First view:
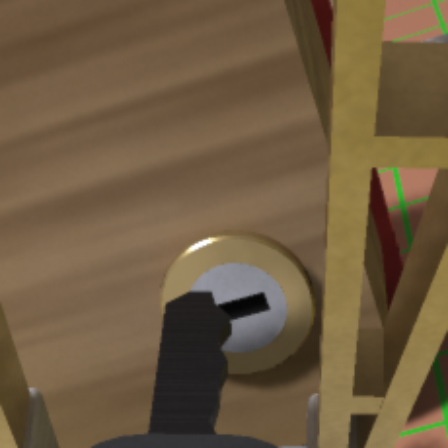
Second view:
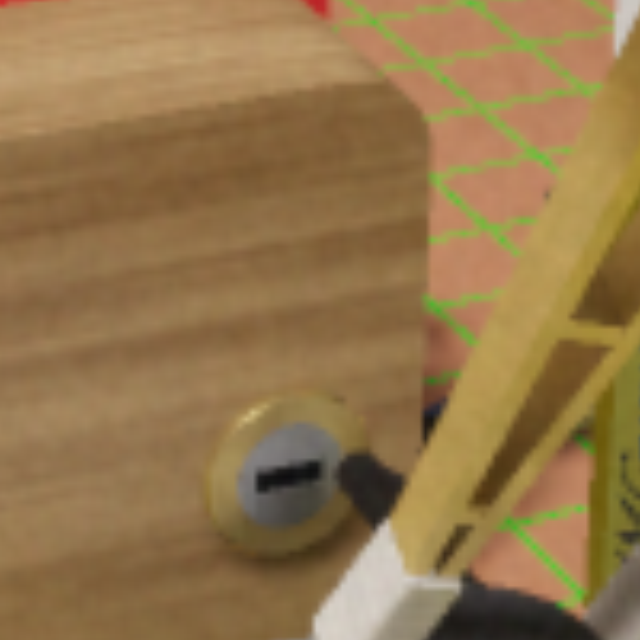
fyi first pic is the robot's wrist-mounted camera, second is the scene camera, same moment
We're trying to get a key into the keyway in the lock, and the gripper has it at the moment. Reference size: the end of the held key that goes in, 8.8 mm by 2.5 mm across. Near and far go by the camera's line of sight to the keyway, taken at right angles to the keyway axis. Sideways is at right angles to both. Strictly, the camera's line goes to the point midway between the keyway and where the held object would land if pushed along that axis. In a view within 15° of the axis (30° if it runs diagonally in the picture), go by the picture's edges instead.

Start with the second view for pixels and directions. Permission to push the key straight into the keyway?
No. Tilt the key's tail end 2° right and 3° towards the camera, pivoting on its tip. Roll it 18° counterclockwise, as seen from its tail end. Move the key 8 mm left and 10 mm away from the camera. Then slide it straight in.
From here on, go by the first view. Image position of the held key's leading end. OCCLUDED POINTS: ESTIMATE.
(201, 299)
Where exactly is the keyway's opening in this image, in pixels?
(237, 308)
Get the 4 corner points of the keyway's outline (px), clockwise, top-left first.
(203, 308), (264, 291), (270, 309), (210, 326)
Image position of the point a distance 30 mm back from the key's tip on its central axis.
(188, 443)
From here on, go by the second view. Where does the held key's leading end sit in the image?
(357, 459)
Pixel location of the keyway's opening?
(290, 475)
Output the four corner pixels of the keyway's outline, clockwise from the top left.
(257, 471), (324, 457), (323, 479), (256, 493)
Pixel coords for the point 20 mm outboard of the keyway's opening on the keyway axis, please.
(355, 551)
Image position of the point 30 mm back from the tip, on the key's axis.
(462, 594)
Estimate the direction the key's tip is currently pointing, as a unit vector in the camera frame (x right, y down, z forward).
[-0.42, -0.34, 0.84]
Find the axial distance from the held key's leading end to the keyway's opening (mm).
19 mm
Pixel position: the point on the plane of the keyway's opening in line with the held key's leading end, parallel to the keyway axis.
(295, 390)
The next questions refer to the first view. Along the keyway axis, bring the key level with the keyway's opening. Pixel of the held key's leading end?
(210, 234)
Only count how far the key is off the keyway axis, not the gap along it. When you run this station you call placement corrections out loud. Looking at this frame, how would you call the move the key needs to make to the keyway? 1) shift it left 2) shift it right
2
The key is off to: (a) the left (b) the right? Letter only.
a
